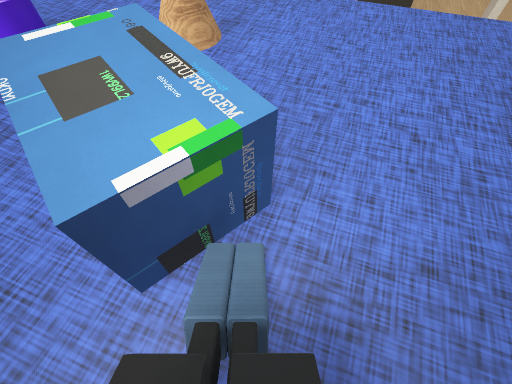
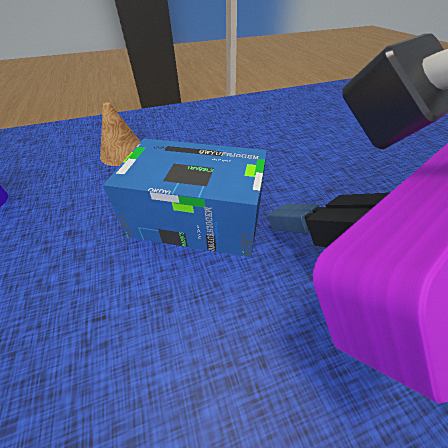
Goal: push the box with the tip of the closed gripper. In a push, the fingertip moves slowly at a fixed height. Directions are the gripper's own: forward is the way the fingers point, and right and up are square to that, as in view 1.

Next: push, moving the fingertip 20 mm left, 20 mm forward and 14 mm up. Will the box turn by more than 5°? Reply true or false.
false
